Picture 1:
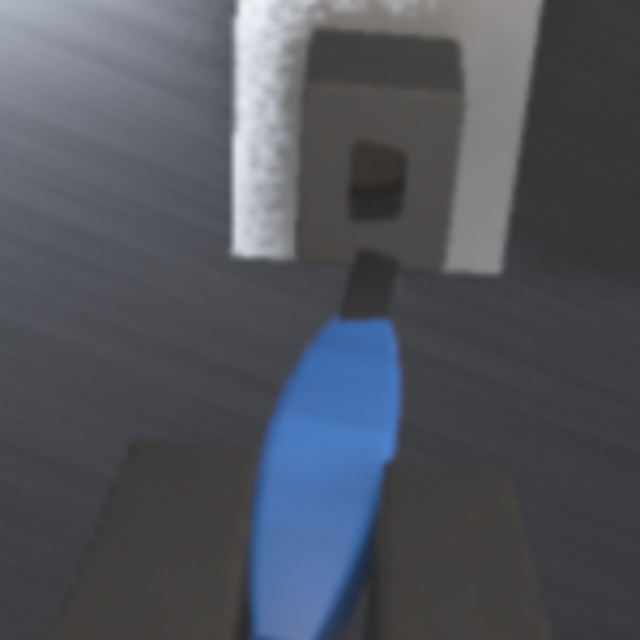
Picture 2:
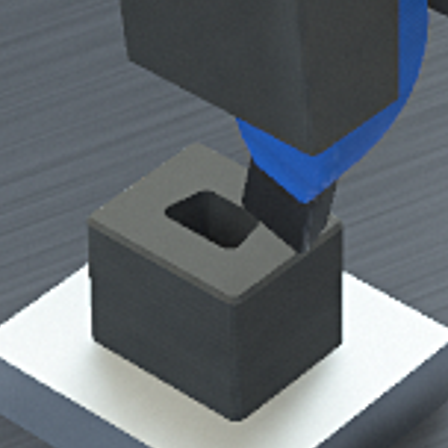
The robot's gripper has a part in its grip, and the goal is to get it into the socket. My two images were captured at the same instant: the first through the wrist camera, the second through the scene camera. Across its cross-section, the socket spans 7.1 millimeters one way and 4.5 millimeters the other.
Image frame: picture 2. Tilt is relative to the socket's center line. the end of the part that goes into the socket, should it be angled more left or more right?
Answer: right

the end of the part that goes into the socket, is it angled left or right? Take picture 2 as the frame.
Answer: left

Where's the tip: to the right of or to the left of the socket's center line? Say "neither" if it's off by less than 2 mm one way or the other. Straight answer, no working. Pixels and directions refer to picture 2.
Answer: right

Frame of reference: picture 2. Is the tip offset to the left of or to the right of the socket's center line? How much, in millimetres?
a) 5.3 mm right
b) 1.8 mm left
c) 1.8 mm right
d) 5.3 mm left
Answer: a

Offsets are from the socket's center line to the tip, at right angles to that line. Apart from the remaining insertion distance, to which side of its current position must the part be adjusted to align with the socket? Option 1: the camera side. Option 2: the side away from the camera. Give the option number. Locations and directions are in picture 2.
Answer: 2

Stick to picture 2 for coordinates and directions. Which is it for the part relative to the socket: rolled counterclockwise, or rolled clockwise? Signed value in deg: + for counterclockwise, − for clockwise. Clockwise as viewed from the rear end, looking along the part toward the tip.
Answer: -1

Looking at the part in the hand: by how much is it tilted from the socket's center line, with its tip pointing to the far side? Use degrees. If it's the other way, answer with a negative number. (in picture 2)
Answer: 18

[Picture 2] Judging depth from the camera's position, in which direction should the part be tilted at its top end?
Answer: Away from the camera's position
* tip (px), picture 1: (377, 277)
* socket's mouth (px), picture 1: (377, 183)
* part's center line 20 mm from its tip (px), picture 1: (329, 471)
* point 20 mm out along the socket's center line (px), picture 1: (373, 311)
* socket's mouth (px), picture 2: (214, 217)
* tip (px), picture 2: (286, 216)
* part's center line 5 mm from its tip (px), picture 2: (295, 179)
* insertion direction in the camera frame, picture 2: [0.00, 0.79, 0.61]
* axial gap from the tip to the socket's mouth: 3.2 mm
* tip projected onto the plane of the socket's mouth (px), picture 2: (286, 250)
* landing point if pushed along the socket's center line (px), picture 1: (377, 258)

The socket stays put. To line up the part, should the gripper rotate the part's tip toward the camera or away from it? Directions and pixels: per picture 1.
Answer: Rotate the tip 17° away from the camera.

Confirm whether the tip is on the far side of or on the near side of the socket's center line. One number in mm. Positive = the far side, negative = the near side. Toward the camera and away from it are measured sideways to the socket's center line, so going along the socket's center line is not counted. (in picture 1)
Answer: 6.6
